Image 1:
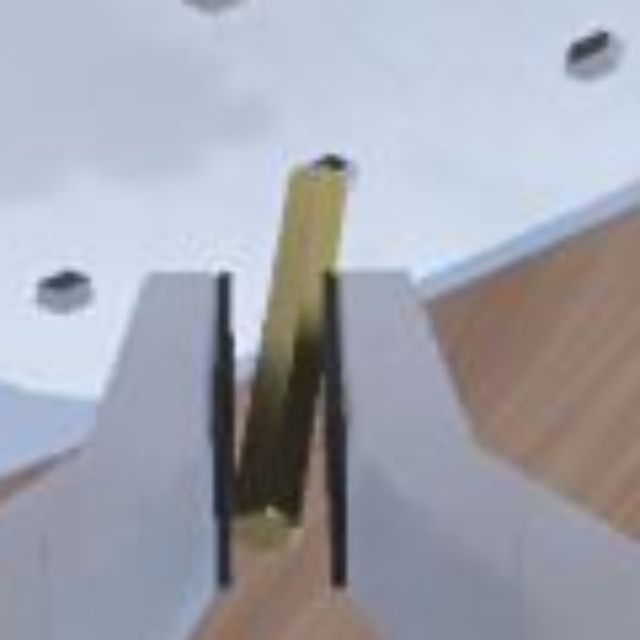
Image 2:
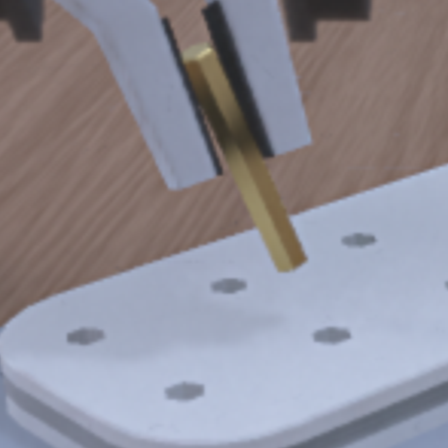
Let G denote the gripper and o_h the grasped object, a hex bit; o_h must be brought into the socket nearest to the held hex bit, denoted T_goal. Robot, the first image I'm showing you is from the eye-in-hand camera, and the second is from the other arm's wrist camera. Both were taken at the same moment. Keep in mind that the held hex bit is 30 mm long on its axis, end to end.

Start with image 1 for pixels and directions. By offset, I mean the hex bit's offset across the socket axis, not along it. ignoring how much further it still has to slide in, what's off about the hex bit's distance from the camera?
it's too close

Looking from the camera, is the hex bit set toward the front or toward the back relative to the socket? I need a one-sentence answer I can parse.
It is set toward the front.

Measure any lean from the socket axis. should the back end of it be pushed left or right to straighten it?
right

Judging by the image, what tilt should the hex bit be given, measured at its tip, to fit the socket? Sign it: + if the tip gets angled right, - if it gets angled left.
-18°

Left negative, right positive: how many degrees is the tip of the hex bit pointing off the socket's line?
18°

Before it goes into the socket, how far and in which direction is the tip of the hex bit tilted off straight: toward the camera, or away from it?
6° away from the camera

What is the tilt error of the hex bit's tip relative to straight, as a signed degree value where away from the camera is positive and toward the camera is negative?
+6°

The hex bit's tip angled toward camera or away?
away

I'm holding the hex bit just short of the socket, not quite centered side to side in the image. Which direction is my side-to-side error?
Leftward.

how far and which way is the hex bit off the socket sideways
0.8 mm left

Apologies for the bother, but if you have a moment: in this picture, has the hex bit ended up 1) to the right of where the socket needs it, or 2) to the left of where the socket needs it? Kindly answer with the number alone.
2
